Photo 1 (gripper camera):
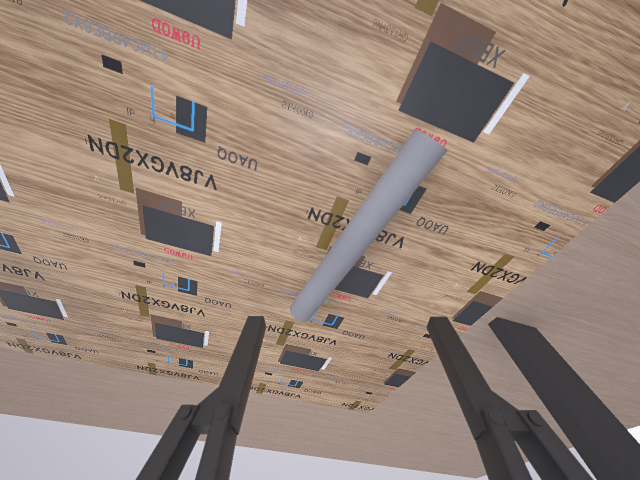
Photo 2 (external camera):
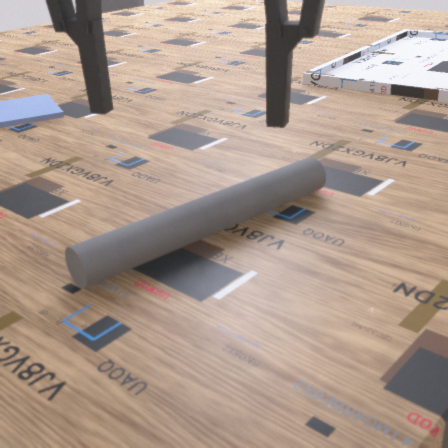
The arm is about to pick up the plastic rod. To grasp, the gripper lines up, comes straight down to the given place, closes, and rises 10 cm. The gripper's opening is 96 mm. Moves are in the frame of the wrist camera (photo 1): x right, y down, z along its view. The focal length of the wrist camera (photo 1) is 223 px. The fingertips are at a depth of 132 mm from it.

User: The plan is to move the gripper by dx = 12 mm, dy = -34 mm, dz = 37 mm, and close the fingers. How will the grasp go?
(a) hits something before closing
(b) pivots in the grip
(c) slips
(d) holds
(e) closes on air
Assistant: e

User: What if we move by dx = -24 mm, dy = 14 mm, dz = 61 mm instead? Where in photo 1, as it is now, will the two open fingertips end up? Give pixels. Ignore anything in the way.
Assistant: (254, 312) and (365, 312)

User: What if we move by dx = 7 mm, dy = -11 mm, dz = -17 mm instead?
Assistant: (271, 312) and (458, 312)

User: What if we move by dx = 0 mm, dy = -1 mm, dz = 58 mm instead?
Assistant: (281, 295) and (394, 295)

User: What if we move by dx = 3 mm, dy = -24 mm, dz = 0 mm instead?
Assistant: (270, 281) and (433, 281)

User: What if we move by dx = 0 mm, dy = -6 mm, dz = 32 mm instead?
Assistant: (275, 297) and (406, 297)

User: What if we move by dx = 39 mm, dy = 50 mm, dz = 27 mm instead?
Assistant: (329, 377) and (465, 379)

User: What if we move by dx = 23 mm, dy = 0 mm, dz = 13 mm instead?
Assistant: (305, 314) and (454, 314)

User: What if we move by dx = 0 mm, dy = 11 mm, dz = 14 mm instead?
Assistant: (270, 330) and (417, 331)
